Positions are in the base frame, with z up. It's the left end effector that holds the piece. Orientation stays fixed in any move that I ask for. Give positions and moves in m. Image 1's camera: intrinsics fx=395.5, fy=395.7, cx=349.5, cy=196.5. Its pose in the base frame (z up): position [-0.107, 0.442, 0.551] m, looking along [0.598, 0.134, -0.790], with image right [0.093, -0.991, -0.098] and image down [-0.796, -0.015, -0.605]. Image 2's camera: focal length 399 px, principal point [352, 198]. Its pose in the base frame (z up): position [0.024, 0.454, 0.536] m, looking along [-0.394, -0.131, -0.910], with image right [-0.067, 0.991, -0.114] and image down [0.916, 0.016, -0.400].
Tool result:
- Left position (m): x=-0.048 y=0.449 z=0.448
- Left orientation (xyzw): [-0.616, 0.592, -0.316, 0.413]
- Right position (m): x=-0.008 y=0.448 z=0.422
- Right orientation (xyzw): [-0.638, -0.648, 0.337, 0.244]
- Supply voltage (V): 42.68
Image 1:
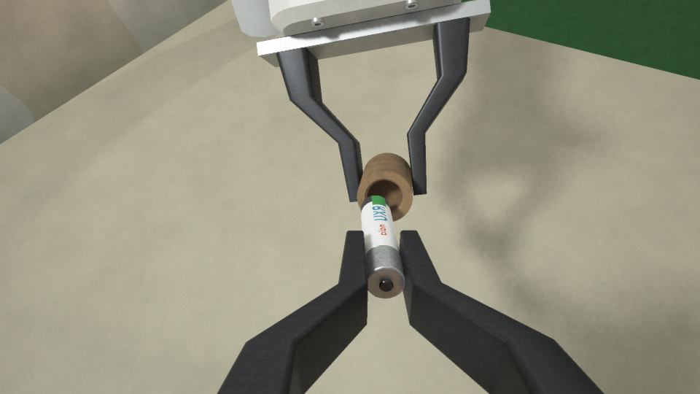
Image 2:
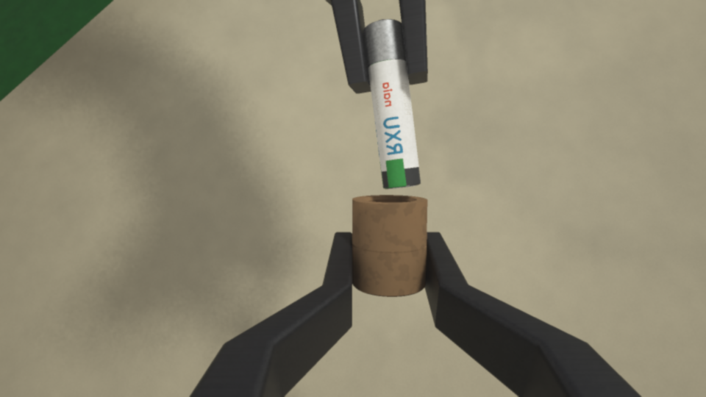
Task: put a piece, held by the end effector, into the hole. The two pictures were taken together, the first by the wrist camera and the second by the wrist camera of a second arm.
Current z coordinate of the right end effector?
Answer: 0.422
